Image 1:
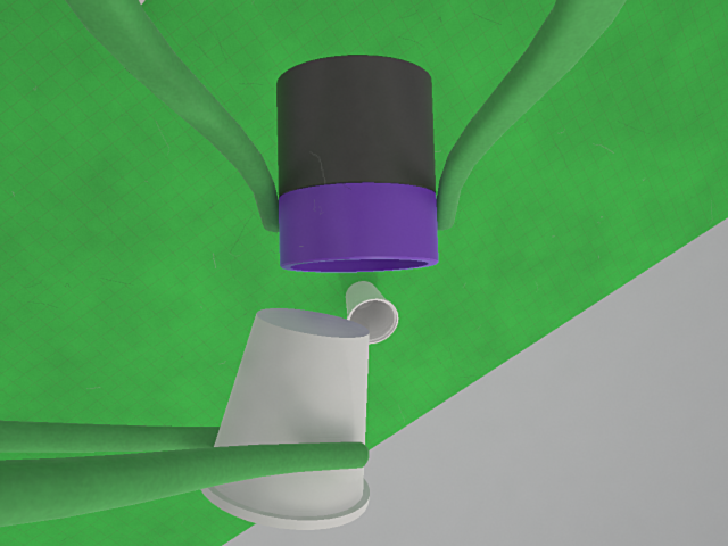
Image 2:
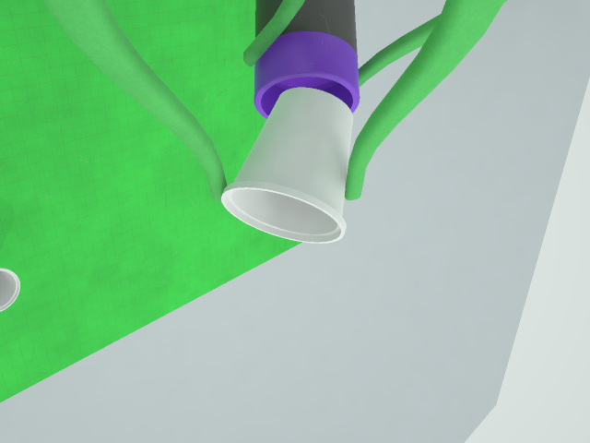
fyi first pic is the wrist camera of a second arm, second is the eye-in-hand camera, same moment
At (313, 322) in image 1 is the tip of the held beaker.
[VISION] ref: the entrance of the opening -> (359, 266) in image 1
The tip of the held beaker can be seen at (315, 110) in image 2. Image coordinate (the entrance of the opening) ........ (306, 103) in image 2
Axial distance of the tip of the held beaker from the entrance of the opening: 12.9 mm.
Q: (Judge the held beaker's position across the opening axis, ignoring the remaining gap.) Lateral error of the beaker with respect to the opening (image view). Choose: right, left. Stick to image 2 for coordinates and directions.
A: Right
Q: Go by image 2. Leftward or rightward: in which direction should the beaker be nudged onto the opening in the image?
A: Leftward
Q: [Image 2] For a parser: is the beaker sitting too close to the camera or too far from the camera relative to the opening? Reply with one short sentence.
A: It is too close to the camera.
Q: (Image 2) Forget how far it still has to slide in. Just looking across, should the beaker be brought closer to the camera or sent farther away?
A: farther away
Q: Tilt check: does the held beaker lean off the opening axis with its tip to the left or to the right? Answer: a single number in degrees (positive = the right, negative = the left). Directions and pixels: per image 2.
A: 16
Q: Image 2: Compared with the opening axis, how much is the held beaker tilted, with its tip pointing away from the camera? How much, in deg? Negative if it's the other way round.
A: 1
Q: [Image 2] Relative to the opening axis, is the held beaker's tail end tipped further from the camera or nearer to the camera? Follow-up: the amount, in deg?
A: nearer, 1°
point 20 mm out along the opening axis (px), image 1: (361, 352)
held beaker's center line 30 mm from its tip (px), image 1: (290, 454)
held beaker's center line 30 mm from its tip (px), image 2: (289, 195)
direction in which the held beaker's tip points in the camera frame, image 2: [0.27, -0.90, 0.33]
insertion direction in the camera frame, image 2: [-0.01, -0.94, 0.34]
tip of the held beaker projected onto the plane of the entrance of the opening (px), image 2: (314, 76)
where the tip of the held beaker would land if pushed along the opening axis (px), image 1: (312, 262)
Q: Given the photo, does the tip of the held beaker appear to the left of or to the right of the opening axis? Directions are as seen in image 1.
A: left
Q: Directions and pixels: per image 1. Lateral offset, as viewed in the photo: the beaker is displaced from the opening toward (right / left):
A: Left
